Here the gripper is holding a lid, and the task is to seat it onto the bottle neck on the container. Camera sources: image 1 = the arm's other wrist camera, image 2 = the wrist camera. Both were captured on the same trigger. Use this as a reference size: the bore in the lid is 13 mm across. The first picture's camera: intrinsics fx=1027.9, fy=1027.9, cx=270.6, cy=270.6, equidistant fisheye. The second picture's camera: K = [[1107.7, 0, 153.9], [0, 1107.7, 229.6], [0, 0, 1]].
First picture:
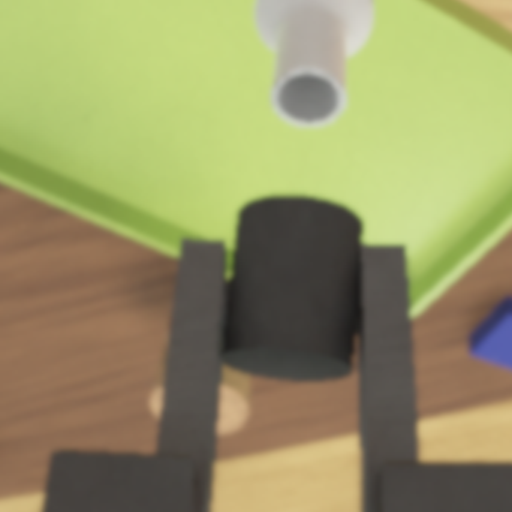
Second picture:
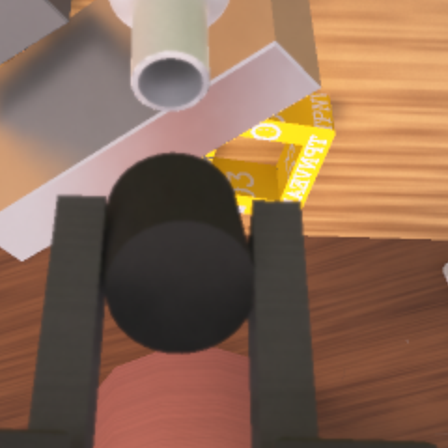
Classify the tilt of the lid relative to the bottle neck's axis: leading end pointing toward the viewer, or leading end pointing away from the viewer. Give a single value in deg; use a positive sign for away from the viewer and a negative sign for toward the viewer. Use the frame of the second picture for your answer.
23
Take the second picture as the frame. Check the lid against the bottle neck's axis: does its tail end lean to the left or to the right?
Right
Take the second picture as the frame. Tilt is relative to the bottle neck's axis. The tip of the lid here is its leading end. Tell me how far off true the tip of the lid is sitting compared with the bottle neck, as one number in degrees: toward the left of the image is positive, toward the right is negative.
3°
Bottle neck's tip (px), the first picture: [308, 98]
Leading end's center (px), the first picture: [300, 218]
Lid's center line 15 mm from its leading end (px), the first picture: [290, 321]
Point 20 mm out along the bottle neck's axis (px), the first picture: [302, 184]
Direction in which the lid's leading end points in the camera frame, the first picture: [0.10, -0.94, 0.32]
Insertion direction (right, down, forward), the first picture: [0.07, -0.74, 0.67]
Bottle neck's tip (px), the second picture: [170, 83]
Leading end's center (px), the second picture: [172, 213]
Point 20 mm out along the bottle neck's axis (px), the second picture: [171, 179]
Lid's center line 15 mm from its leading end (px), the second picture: [178, 264]
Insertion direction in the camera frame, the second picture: [0.00, -0.76, 0.65]
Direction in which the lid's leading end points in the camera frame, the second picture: [-0.04, -0.44, 0.90]
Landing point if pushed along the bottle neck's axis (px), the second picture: [170, 80]
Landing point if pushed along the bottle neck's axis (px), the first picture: [308, 101]
